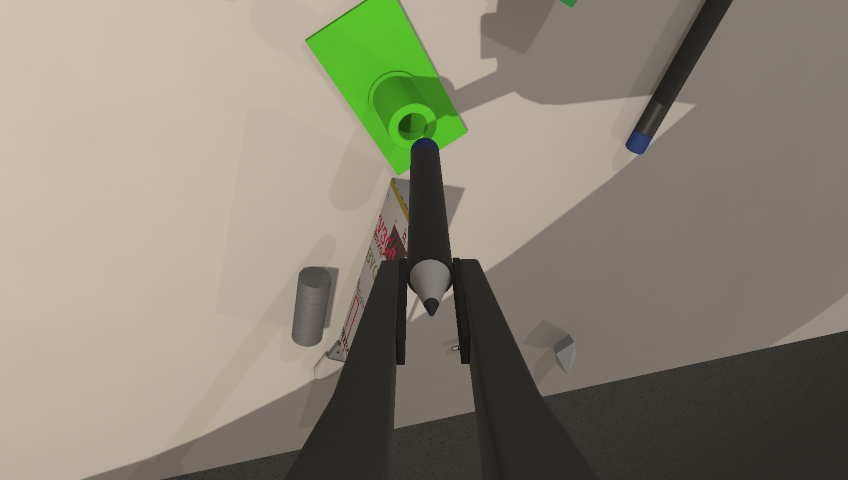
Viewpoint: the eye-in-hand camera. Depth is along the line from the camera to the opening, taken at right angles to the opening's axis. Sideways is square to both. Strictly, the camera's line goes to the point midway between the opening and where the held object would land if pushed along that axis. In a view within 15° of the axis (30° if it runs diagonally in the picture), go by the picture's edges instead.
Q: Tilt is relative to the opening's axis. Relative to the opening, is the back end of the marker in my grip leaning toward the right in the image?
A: No
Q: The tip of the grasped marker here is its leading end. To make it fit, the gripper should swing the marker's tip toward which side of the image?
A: Left
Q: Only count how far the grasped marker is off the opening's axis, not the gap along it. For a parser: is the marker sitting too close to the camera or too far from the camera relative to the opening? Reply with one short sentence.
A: It is too far from the camera.
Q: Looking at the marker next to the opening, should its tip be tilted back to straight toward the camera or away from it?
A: Its tip should be tilted back toward the camera.
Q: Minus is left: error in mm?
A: -0.9 mm
